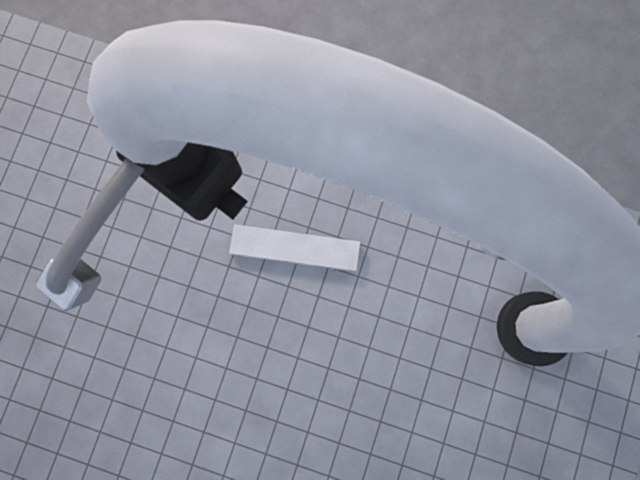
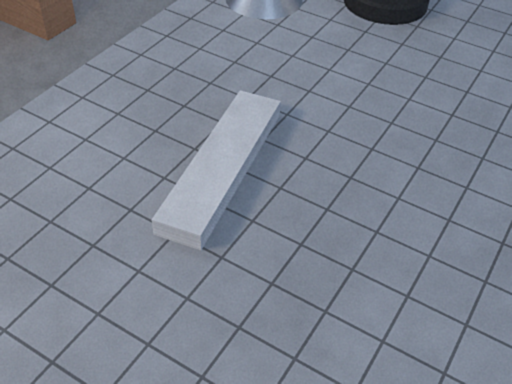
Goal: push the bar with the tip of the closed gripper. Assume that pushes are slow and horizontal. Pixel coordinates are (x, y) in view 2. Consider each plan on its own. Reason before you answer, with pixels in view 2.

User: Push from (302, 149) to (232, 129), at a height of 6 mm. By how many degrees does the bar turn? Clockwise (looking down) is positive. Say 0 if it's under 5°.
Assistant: Center of mass: (222, 162)
Looking along the push, its line passes 40 mm right of the center of mass.
Pushing on the right turns it counterclockwise.
Answer: -23

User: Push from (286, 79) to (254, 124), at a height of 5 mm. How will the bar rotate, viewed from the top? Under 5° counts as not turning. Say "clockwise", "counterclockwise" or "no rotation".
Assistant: Center of mass: (222, 162)
Looking along the push, its line passes 2 mm left of the center of mass.
That leaves almost no lever to turn it.
Answer: no rotation
